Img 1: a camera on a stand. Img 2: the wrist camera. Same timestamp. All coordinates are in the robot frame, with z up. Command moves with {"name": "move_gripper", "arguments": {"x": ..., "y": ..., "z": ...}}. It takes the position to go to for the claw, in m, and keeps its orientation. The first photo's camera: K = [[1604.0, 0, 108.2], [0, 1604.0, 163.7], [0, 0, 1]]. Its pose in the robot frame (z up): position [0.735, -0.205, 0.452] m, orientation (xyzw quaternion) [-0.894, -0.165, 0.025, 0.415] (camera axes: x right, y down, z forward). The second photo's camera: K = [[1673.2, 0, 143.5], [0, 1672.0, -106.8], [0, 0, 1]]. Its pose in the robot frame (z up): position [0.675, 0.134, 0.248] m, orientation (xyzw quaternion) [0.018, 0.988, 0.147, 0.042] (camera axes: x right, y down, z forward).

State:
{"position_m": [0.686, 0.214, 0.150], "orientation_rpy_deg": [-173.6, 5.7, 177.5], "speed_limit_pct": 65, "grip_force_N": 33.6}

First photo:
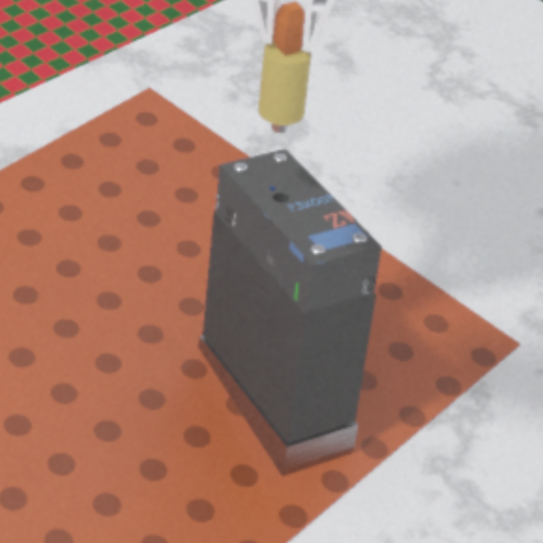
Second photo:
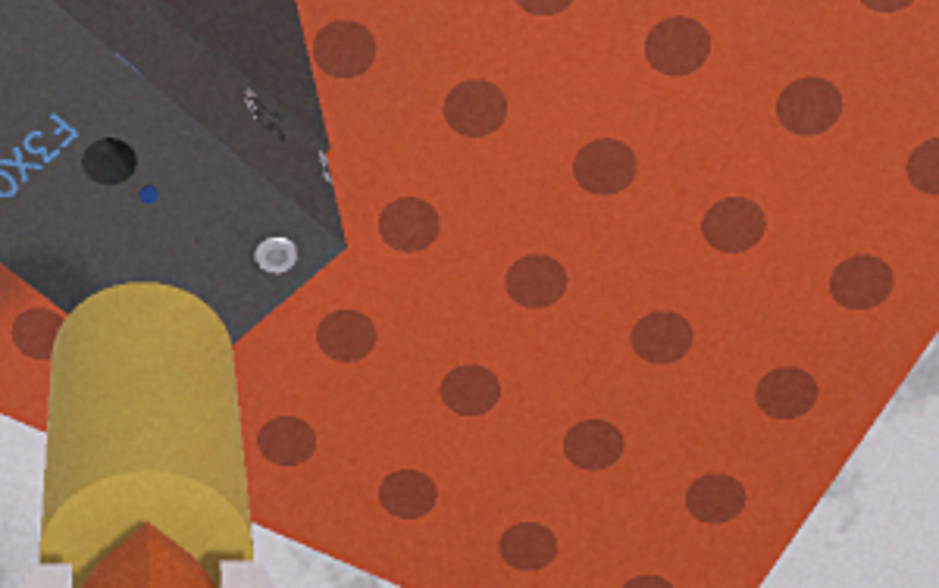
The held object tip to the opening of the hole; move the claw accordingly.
{"name": "move_gripper", "arguments": {"x": 0.692, "y": 0.213, "z": 0.122}}

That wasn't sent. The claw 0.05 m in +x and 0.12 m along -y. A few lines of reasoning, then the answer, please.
Now at [0.686, 0.214, 0.150]
Move by [0.050, -0.120, 0.000]
x: 0.686 + 0.050 = 0.736
y: 0.214 - 0.120 = 0.094
z: 0.150 + 0.000 = 0.150
Final answer: {"name": "move_gripper", "arguments": {"x": 0.736, "y": 0.094, "z": 0.150}}
